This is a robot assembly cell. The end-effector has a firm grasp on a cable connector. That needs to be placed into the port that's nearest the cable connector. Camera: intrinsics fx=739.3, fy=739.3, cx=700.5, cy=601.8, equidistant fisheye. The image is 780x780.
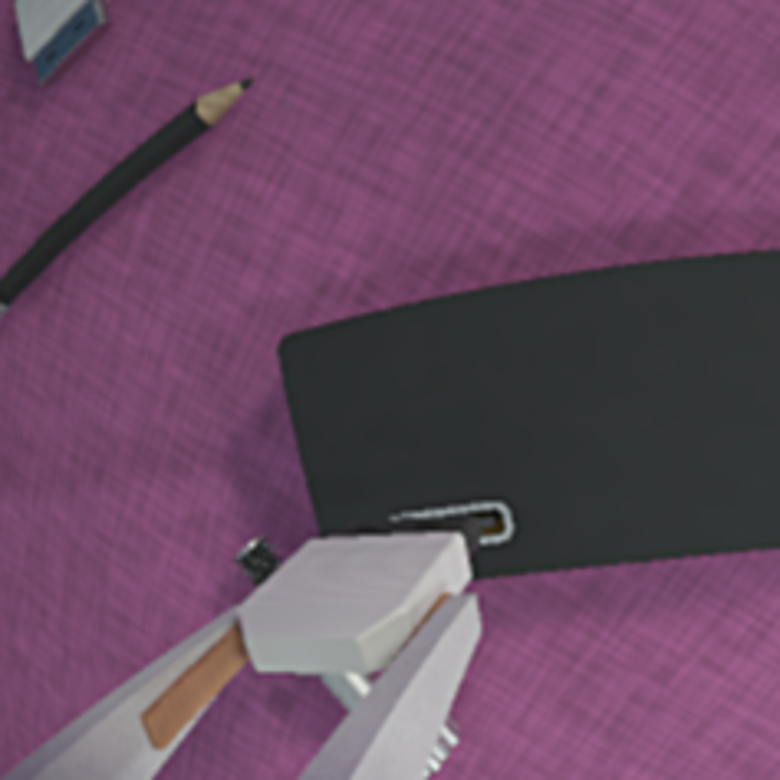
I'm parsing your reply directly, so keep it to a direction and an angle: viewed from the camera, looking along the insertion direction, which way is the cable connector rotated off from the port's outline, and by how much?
clockwise 3.8°

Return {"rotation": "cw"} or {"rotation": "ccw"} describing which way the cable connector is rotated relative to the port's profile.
{"rotation": "cw"}

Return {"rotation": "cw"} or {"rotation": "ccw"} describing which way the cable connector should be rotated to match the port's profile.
{"rotation": "ccw"}

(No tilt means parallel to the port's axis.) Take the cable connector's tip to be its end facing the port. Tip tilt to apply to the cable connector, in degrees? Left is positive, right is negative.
+3.0°

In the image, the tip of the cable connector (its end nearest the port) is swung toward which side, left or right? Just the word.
right

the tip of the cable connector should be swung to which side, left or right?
left

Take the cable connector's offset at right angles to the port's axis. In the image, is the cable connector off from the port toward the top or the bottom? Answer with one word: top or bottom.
top

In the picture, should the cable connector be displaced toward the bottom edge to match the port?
Yes

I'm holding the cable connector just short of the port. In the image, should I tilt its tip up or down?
Down
